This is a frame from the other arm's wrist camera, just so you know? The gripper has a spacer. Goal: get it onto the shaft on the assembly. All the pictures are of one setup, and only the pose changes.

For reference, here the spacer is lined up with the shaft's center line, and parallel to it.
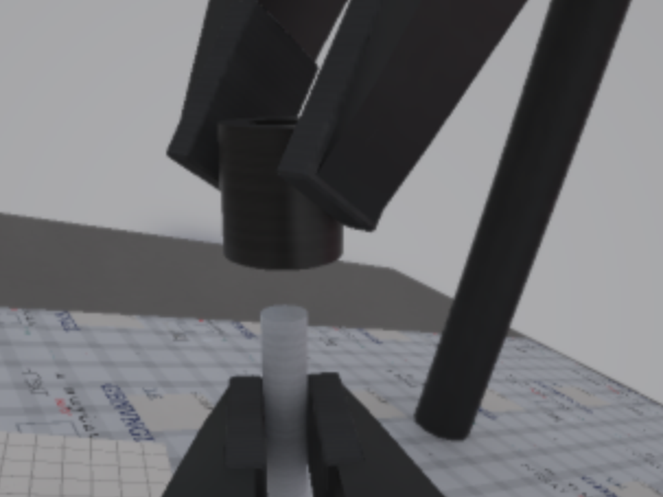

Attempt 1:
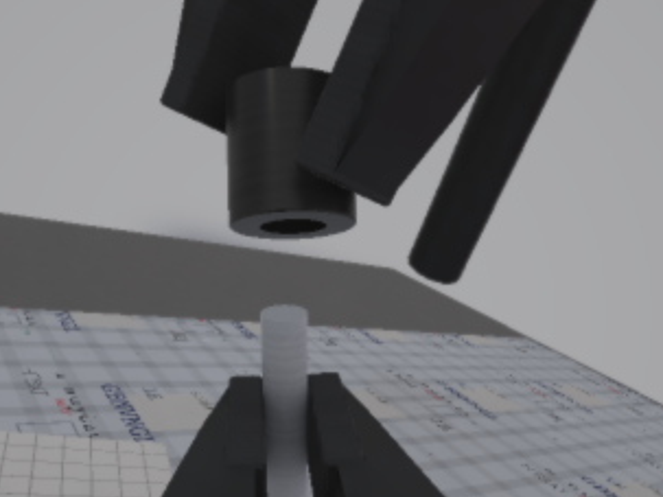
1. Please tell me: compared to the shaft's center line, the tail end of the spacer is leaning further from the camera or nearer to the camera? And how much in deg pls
26.5° further

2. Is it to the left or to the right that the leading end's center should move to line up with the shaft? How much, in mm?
1.4 mm left

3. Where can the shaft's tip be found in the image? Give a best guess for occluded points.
(284, 313)

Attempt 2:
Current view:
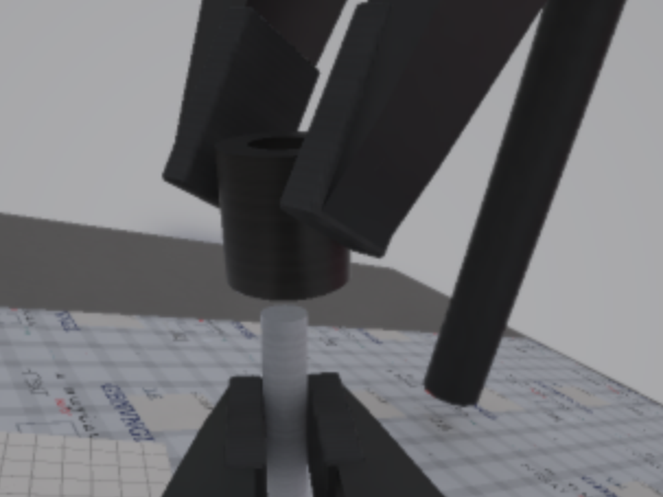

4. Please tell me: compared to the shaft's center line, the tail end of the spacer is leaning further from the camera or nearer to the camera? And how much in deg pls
3.7° nearer

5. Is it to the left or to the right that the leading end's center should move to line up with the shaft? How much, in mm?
0.8 mm left

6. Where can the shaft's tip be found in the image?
(284, 313)

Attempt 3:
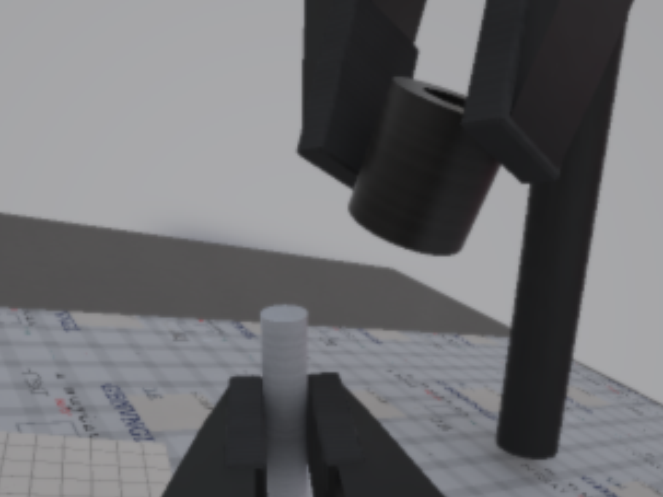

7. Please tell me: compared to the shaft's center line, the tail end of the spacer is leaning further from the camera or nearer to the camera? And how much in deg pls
7.5° nearer

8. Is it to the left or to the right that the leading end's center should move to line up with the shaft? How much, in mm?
18.5 mm left

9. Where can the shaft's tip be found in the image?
(284, 313)
